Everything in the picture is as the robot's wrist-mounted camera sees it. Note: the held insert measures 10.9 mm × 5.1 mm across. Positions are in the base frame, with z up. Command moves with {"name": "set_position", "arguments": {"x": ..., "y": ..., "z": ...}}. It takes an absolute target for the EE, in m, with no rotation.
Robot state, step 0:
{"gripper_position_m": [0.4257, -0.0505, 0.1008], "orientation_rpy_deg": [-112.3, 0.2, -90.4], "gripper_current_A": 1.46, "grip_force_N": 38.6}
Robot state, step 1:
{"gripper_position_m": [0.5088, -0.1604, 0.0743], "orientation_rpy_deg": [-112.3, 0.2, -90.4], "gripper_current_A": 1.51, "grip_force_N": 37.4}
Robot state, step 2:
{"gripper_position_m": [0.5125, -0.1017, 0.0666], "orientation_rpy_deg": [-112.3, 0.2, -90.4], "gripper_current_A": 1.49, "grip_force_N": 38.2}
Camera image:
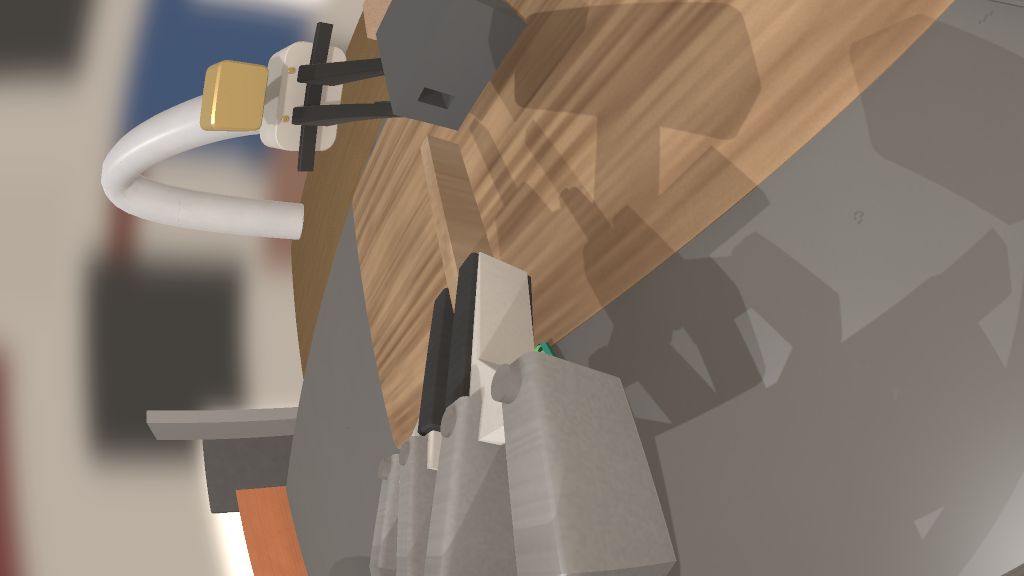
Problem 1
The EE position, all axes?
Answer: [0.5125, -0.1017, 0.0666]
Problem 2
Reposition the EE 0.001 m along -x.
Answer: {"name": "set_position", "arguments": {"x": 0.5115, "y": -0.1017, "z": 0.0666}}
